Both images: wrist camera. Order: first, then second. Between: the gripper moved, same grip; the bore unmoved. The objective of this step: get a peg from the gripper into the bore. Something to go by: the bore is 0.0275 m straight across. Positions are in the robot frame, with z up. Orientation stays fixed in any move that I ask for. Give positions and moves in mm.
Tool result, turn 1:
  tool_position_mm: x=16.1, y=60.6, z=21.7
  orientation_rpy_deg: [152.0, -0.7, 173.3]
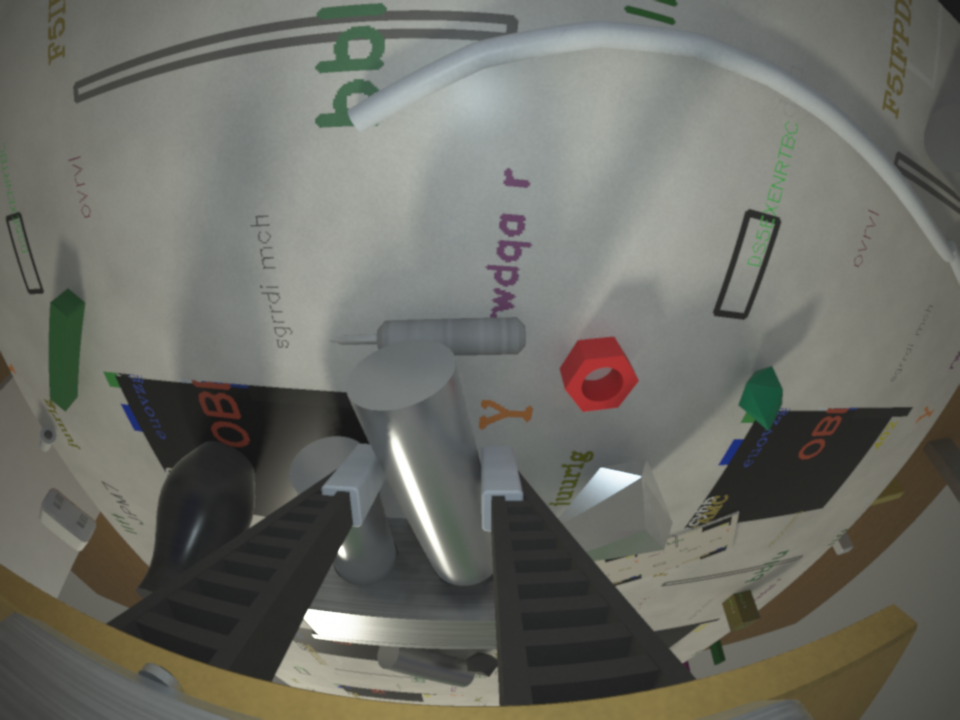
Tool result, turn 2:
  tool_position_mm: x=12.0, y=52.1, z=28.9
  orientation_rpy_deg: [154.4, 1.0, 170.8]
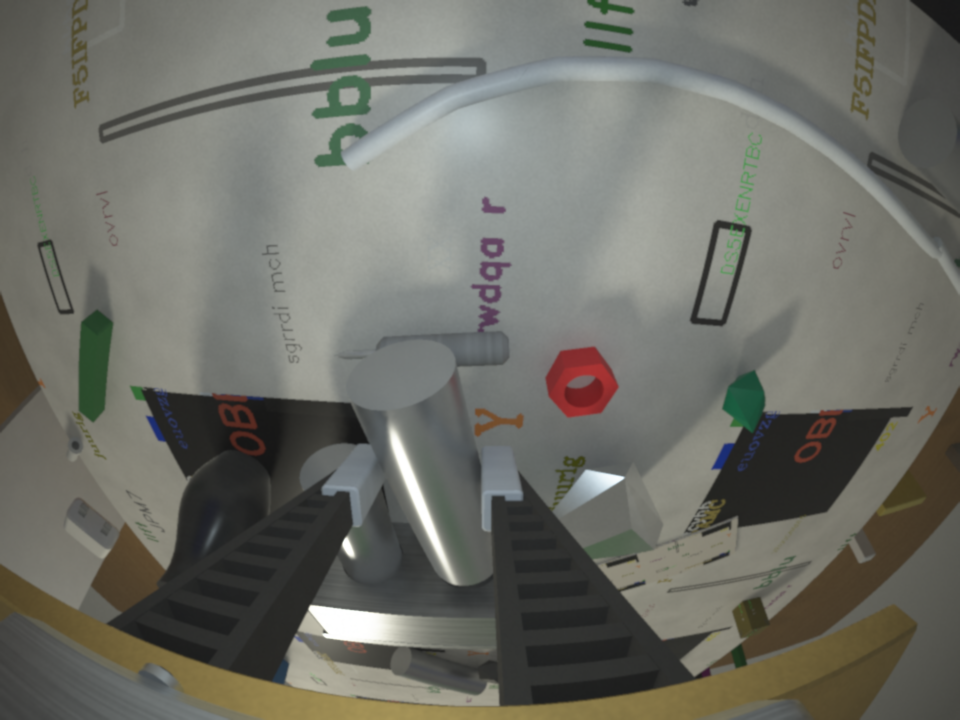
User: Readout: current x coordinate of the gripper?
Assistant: 12.0
